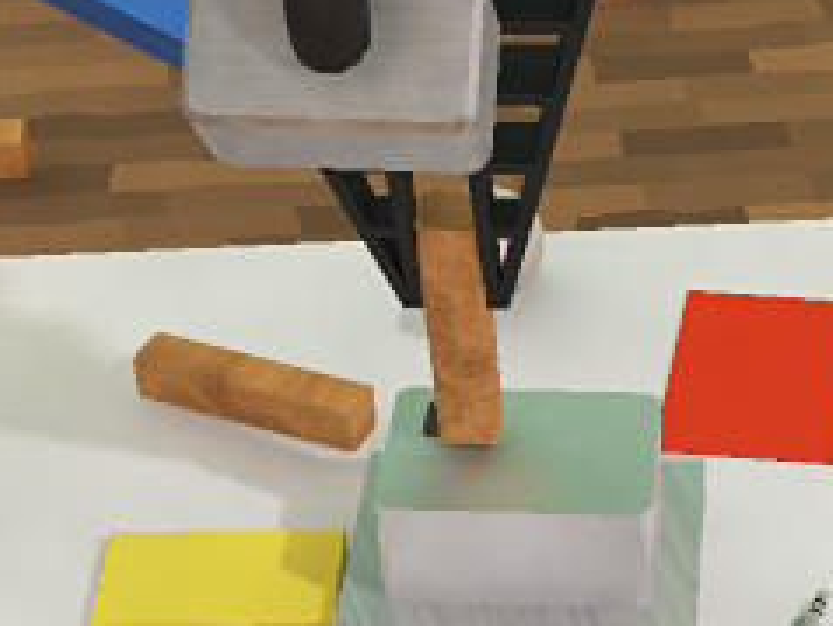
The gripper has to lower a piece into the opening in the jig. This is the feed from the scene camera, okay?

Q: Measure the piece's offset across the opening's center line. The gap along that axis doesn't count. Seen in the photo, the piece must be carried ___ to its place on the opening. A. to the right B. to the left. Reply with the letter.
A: B

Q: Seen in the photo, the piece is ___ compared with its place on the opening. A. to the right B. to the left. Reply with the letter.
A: A

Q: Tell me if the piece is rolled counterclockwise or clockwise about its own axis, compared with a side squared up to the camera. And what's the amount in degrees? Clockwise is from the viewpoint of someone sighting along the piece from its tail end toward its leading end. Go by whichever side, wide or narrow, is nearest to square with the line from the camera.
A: 10.0° clockwise

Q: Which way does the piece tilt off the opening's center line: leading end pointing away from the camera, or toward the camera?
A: away

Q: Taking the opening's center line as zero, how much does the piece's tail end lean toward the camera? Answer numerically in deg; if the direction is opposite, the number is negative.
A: 5.3

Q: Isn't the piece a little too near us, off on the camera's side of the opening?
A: Yes

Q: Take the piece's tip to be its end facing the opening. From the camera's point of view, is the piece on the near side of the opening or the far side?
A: The near side.
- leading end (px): [472, 424]
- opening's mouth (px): [455, 419]
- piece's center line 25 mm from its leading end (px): [463, 344]
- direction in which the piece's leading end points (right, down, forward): [0.01, 0.68, 0.74]
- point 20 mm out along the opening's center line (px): [450, 350]
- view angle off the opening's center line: 53.3°
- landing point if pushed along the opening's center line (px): [472, 433]
